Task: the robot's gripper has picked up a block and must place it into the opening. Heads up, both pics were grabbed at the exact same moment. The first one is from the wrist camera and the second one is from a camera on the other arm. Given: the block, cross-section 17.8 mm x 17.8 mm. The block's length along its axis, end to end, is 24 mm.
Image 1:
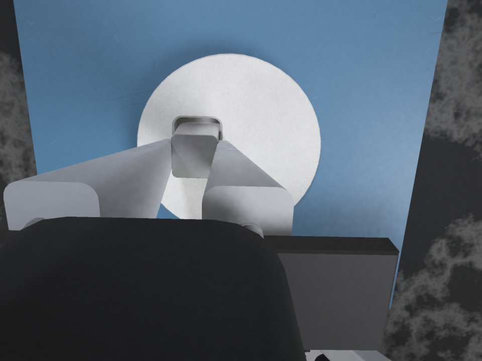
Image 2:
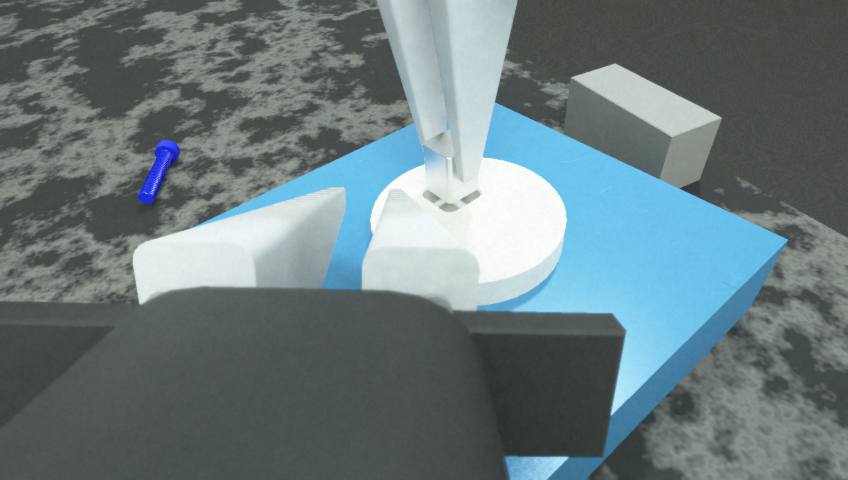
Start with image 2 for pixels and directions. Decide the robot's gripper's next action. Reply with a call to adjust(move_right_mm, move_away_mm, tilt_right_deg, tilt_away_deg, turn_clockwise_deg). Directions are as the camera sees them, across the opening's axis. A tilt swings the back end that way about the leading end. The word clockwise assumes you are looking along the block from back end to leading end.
adjust(-0.5, 0.7, 0, 0, 0)
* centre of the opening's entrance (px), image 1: [197, 140]
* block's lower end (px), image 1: [198, 142]
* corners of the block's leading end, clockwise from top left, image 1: [178, 122], [218, 123], [218, 162], [179, 161]
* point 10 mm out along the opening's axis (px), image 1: [195, 146]
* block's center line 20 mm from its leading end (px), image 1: [195, 154]
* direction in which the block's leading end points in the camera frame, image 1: [-0.02, -0.32, 0.95]
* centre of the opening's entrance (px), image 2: [451, 192]
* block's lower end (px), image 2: [452, 187]
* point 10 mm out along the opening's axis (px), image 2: [450, 174]
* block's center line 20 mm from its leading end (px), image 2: [450, 150]
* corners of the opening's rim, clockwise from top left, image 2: [419, 192], [453, 173], [483, 192], [449, 213]
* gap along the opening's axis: 3.1 mm
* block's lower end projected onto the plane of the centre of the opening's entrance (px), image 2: [452, 193]
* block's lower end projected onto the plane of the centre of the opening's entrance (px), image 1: [199, 141]
